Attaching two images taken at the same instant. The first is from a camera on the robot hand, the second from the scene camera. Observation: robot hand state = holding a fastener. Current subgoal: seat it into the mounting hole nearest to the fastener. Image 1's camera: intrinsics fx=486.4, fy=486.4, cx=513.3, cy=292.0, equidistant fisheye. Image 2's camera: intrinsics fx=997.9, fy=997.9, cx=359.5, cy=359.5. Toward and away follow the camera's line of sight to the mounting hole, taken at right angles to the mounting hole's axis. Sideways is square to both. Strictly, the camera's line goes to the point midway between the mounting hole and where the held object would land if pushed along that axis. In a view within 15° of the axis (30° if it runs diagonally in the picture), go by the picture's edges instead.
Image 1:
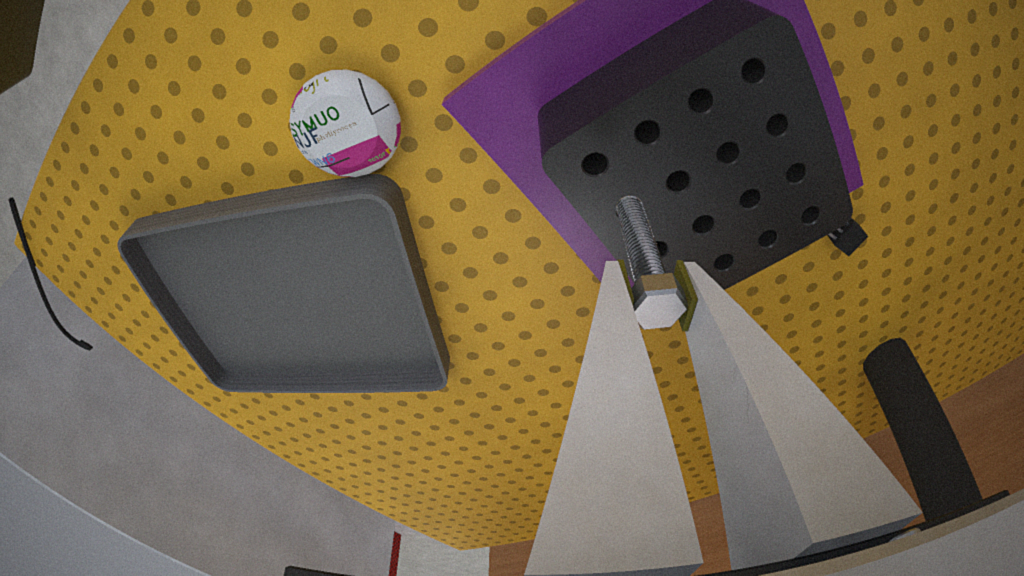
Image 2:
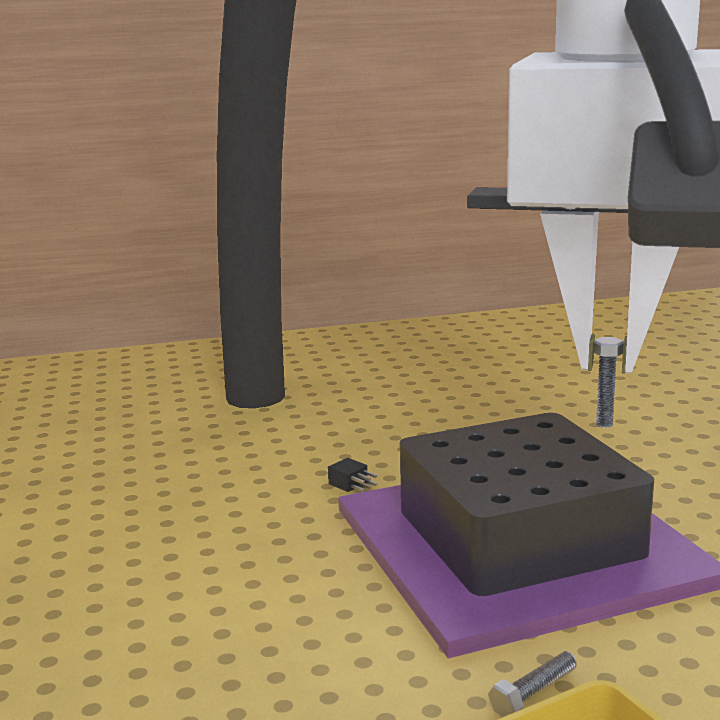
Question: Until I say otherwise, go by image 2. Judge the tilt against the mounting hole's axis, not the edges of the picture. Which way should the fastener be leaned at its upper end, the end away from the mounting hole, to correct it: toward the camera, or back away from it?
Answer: Toward the camera

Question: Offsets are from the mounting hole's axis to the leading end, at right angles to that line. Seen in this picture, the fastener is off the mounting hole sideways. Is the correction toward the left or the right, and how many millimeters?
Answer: Toward the right, 6 mm
